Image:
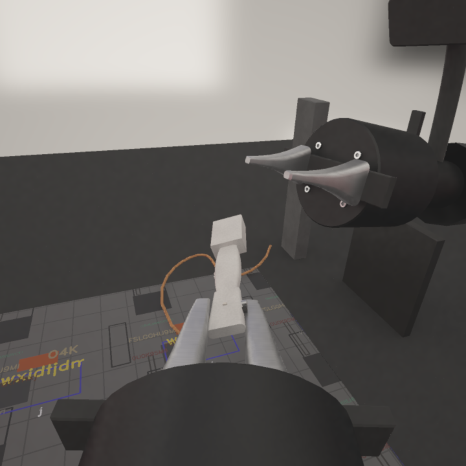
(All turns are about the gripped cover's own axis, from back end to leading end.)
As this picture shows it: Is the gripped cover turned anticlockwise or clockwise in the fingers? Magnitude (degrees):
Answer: 19 deg anticlockwise

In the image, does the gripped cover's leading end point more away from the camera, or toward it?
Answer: Away
